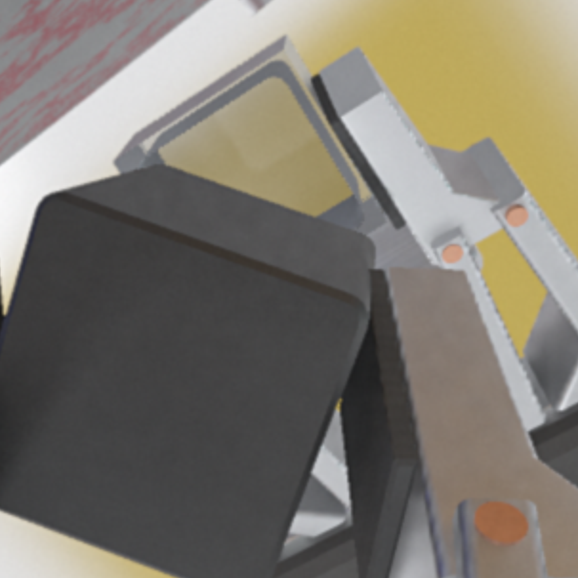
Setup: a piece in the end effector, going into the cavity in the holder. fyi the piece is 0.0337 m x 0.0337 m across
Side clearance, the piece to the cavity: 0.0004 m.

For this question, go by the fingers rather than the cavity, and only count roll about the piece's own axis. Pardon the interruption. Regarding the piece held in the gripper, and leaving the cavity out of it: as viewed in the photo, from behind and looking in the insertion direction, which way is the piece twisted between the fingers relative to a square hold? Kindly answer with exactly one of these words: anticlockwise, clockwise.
clockwise

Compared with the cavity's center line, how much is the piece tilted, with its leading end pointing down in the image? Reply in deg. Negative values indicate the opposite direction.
8.4

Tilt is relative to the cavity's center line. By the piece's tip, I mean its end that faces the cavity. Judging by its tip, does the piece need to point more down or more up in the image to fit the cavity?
up

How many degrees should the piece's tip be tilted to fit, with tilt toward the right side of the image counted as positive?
-4.5°

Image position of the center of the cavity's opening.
(250, 193)

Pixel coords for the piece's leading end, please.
(226, 312)

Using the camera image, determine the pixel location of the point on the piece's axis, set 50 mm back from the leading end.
(153, 405)

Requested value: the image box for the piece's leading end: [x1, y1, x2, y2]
[88, 165, 373, 453]

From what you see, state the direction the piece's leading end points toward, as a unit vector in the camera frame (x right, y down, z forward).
[0.16, -0.24, 0.96]

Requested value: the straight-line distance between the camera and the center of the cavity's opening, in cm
22.7 cm

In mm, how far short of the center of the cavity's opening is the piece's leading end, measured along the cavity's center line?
Hard to tell when looking along the axis: probably 64 to 88 mm. A side view would settle it.

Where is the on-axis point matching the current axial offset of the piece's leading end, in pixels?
(226, 311)

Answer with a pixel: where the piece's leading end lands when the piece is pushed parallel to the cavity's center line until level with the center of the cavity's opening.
(250, 194)

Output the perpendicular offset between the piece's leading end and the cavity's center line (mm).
0 mm
